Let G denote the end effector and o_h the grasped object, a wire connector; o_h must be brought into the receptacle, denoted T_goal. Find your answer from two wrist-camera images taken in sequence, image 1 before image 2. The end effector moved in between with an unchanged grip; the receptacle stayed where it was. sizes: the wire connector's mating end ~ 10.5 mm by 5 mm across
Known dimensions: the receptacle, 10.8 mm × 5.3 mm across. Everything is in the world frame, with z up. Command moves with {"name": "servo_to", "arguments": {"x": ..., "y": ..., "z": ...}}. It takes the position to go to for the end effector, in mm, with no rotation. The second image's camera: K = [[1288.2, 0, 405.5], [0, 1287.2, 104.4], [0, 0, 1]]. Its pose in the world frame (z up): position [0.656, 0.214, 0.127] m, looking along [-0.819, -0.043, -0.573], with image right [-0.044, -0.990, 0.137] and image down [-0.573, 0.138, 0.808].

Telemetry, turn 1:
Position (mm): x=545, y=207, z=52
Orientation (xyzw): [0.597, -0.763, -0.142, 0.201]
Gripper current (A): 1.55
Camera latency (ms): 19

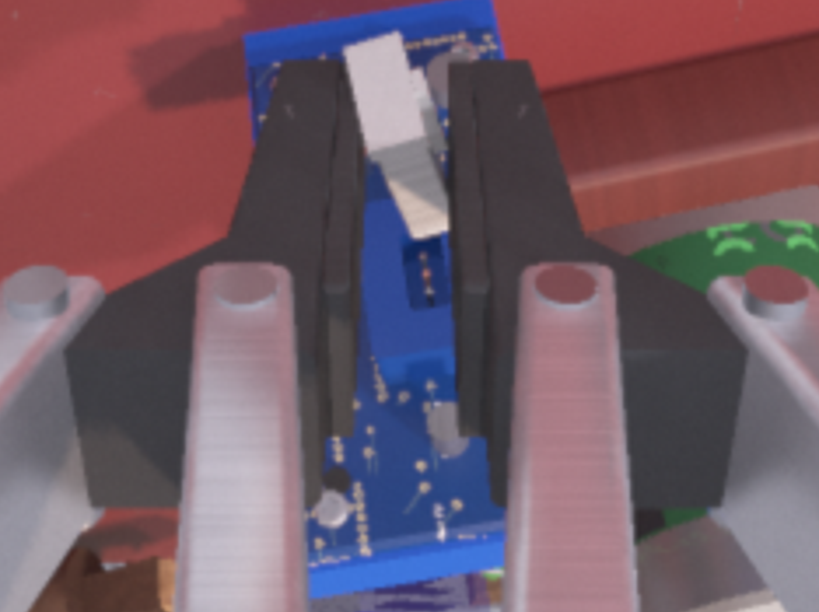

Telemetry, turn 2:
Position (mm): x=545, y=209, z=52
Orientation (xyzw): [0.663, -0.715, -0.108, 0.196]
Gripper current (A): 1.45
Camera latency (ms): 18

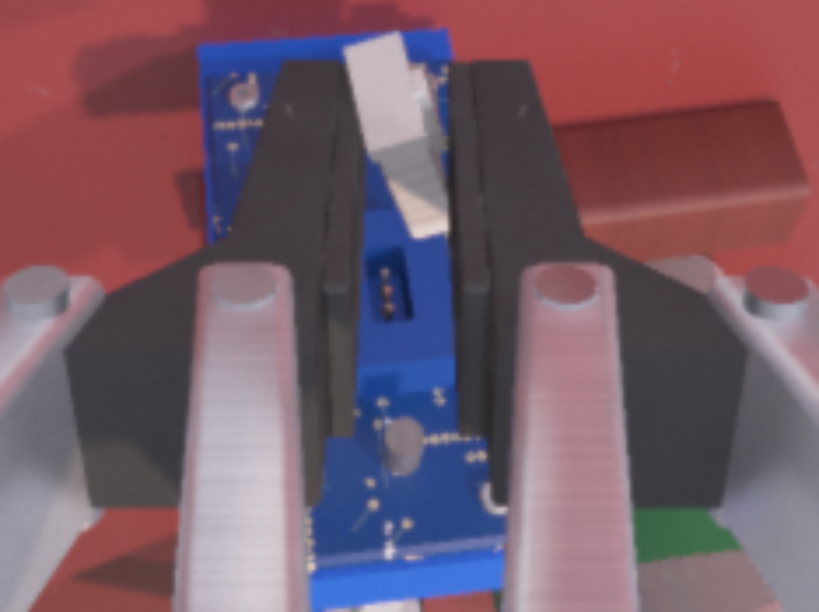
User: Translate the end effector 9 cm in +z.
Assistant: {"name": "servo_to", "arguments": {"x": 545, "y": 209, "z": 142}}
